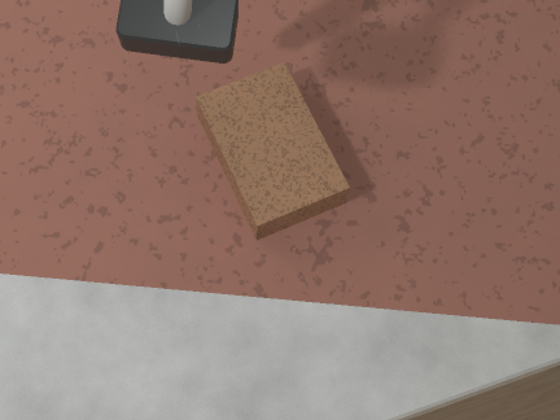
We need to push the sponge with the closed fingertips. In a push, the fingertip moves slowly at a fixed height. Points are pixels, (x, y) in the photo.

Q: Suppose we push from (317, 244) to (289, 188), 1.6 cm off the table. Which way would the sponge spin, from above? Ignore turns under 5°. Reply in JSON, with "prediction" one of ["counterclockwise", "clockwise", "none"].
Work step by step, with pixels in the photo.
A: In the photo, it goes mostly up.
The center of mass is at (270, 150).
The push's line passes through the center of mass.
Pushing up, through the center of mass, slides it with almost no turn.
Answer: {"prediction": "none"}
